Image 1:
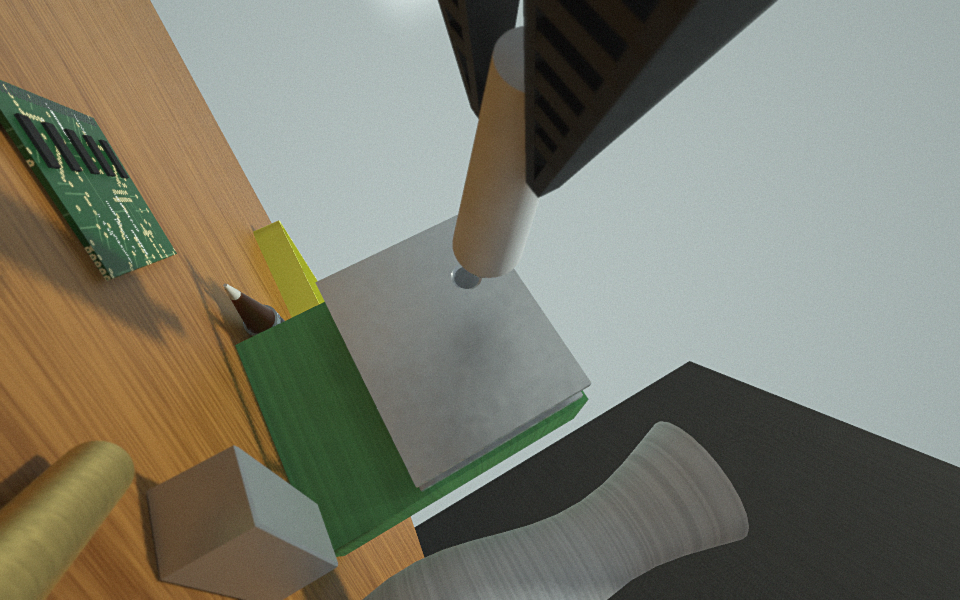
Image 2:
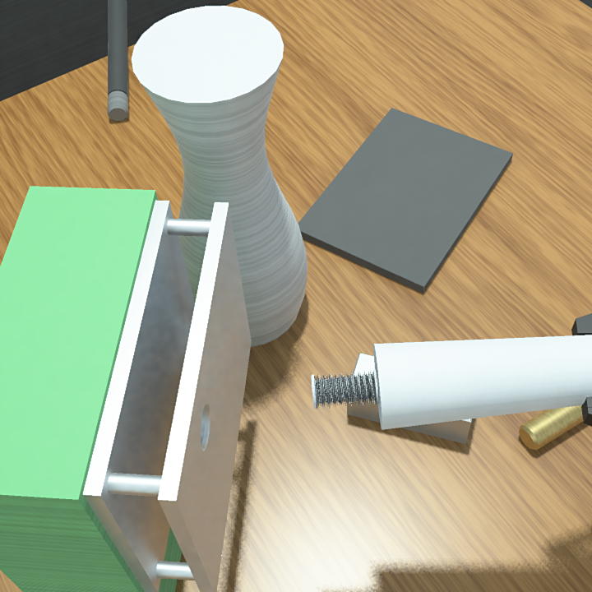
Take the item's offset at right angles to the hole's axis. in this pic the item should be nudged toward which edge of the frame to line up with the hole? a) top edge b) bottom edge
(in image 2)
b
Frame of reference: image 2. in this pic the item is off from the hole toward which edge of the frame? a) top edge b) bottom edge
a
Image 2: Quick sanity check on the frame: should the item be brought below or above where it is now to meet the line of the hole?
Below
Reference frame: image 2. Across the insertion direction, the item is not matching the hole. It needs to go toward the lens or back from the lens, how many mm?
Toward the lens, 5.4 mm.
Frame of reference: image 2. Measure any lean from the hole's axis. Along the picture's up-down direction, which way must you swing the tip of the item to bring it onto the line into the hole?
Upward
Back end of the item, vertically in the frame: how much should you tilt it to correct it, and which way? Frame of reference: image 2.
8°, down
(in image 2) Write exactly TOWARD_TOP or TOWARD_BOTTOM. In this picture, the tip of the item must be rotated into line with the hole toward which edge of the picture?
TOWARD_TOP
